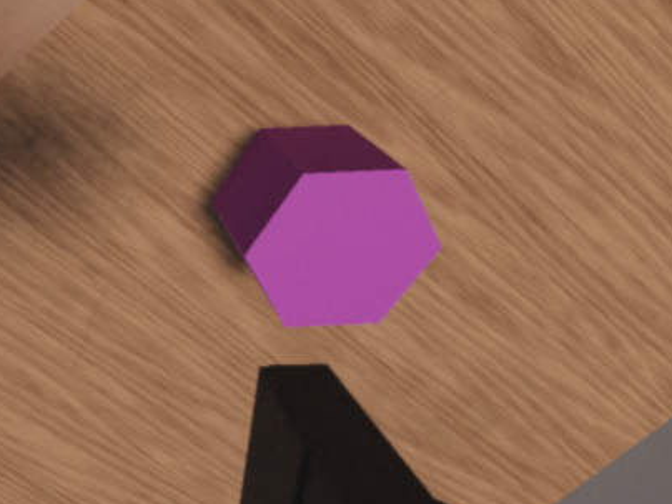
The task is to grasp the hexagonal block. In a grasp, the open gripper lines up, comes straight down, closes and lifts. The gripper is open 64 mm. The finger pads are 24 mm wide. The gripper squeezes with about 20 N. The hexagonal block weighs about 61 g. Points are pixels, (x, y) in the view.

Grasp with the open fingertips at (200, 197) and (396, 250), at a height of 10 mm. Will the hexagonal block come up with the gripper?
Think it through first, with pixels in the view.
Way in: clear.
The fingers overlap it by 29 mm from their tips.
Width at the pads: 48 mm
Once gripped, the pads press on it about 5° from head-on.
Weight: about 61 g
Center of mass: (317, 222), 5 mm horizontally from the middle of where it's gripped
The pads can hold that.
Answer: Yes
